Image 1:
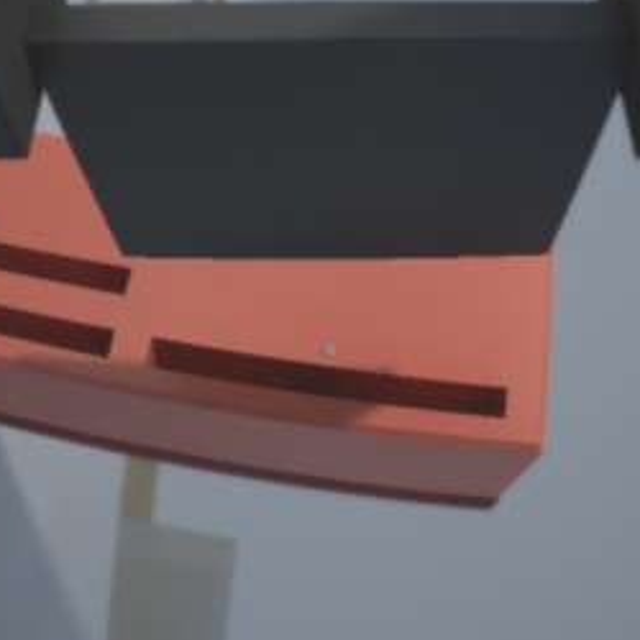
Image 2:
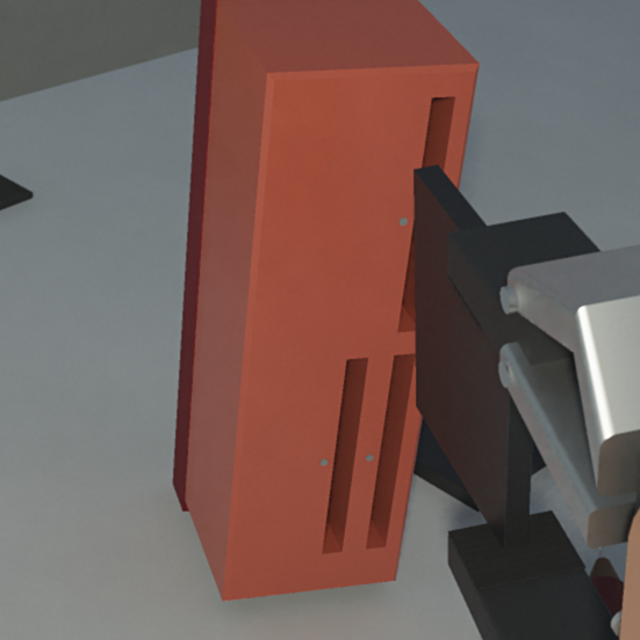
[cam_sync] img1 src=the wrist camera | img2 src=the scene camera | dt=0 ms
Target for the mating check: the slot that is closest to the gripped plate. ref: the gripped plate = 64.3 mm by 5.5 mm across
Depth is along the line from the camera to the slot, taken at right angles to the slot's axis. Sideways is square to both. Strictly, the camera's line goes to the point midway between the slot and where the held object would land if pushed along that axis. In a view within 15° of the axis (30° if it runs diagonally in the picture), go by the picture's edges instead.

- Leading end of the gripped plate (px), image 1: (335, 243)
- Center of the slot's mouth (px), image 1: (325, 380)
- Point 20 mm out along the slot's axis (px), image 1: (324, 343)
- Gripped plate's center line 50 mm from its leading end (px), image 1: (331, 35)
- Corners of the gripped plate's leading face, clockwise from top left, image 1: (127, 225), (543, 223), (547, 255), (123, 257)
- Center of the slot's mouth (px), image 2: (425, 219)
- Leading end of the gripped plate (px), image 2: (426, 291)
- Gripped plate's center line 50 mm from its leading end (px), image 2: (515, 420)
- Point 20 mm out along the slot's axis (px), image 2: (455, 259)
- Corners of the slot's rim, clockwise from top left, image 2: (431, 97), (455, 96), (419, 330), (397, 332)
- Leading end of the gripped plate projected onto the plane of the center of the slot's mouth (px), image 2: (379, 223)
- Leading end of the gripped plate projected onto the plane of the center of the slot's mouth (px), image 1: (333, 320)

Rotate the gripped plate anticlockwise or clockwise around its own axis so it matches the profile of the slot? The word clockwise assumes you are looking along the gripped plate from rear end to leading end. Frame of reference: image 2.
Clockwise

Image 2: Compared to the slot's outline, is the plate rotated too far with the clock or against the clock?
against

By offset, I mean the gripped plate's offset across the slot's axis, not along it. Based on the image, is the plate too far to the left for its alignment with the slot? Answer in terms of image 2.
Yes

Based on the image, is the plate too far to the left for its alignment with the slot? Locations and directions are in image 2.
Yes

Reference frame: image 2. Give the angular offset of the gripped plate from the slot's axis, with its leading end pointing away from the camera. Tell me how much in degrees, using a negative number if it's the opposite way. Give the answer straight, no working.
-1

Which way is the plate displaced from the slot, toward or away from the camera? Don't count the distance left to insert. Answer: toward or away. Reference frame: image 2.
toward

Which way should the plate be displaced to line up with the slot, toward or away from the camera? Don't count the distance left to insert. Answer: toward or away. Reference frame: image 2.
away

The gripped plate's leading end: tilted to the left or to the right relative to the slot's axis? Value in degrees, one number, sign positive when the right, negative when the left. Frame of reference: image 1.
1

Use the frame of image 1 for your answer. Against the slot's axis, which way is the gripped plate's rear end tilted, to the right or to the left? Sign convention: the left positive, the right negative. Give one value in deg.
1
